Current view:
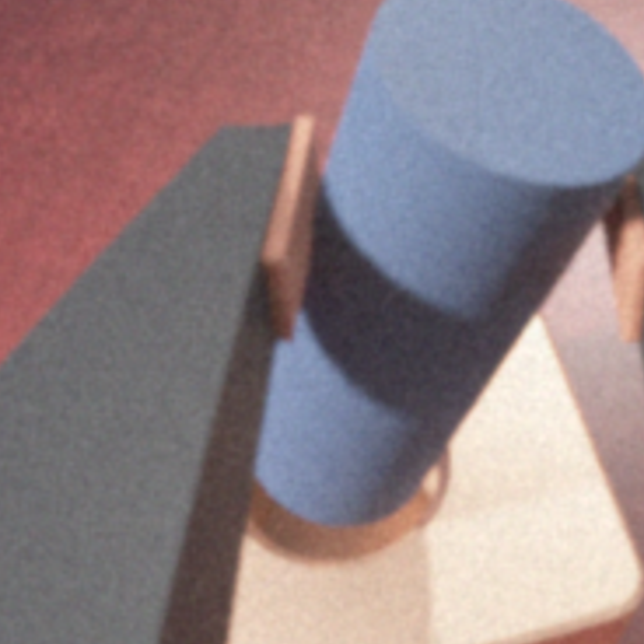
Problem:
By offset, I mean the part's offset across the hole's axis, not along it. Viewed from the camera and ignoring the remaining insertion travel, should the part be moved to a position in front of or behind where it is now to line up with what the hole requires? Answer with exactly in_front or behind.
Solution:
behind

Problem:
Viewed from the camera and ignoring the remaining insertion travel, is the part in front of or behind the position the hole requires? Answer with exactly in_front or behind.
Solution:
in_front

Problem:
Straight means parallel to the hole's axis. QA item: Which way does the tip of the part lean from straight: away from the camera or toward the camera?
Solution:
The tip leans 4.9° away from the camera.

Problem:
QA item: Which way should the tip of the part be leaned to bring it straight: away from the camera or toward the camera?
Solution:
The tip should be leaned 4.9° toward the camera.

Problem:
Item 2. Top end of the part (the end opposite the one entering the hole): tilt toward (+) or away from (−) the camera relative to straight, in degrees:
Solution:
4.9°

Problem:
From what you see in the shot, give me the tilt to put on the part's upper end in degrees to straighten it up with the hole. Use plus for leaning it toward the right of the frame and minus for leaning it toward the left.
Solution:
-16.7°

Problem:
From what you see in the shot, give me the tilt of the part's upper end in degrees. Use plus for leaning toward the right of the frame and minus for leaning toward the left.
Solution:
16.7°

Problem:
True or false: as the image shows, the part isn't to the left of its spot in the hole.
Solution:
True
